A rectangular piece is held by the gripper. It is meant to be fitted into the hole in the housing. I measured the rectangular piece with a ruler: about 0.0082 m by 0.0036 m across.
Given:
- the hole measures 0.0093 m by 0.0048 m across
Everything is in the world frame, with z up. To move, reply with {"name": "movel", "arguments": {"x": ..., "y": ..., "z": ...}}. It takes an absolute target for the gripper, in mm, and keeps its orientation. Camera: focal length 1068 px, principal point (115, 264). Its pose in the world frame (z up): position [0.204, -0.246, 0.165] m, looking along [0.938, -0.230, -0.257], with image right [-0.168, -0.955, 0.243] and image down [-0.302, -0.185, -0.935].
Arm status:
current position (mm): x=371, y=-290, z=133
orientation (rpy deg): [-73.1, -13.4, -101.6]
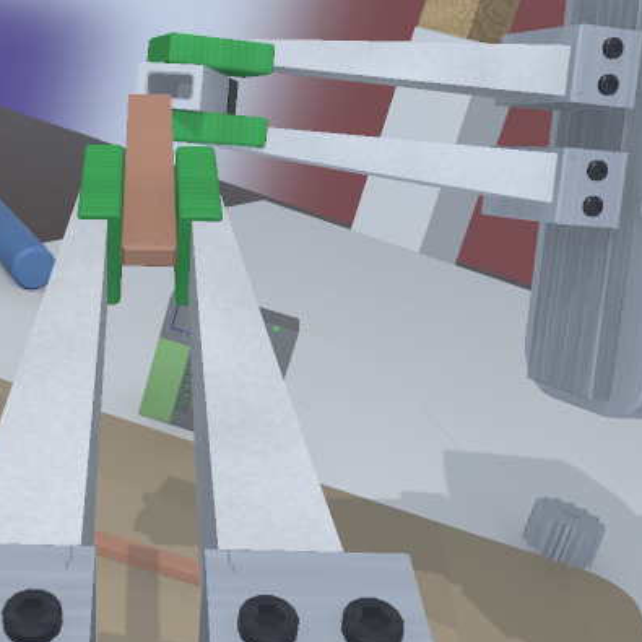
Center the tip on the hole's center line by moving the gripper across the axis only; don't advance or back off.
{"name": "movel", "arguments": {"x": 372, "y": -290, "z": 137}}

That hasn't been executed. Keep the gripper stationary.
{"name": "movel", "arguments": {"x": 371, "y": -290, "z": 133}}
